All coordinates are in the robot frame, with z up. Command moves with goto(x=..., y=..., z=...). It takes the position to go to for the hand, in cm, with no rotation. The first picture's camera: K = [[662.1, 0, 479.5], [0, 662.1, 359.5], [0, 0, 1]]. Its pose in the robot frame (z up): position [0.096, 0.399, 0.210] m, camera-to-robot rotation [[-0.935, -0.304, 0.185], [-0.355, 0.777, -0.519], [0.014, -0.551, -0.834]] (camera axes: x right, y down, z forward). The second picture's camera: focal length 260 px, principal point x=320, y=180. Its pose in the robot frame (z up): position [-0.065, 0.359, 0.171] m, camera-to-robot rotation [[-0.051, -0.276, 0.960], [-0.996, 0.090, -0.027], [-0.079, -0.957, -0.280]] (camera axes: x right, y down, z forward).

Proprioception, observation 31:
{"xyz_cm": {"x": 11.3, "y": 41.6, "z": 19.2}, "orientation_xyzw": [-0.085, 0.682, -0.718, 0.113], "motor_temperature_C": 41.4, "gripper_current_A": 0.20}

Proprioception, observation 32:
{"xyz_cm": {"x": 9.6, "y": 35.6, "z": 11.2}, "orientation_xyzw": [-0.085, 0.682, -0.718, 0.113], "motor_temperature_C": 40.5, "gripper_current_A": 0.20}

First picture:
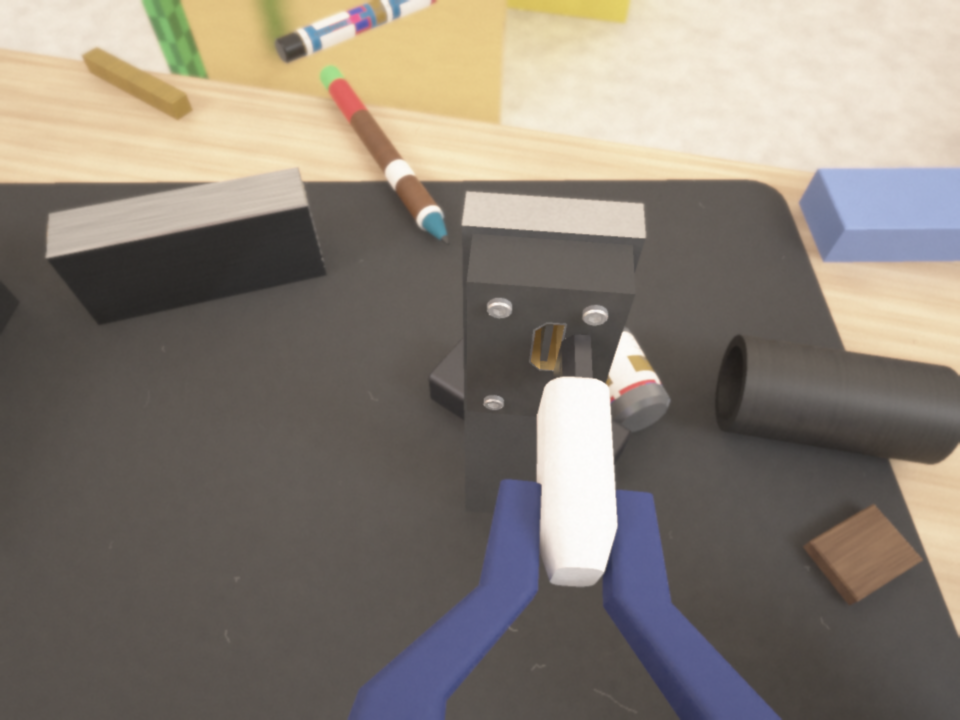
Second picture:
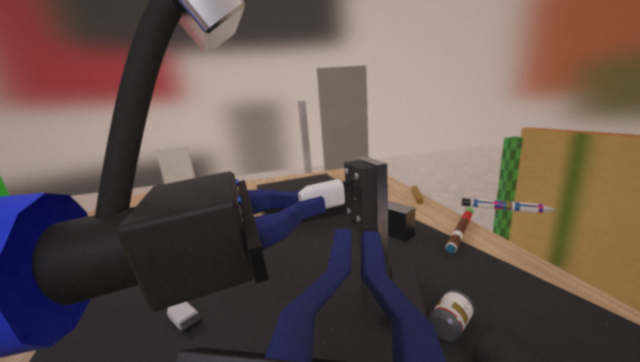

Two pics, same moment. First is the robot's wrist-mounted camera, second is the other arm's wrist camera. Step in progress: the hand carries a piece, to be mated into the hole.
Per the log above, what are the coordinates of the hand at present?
{"x": 9.6, "y": 35.6, "z": 11.2}
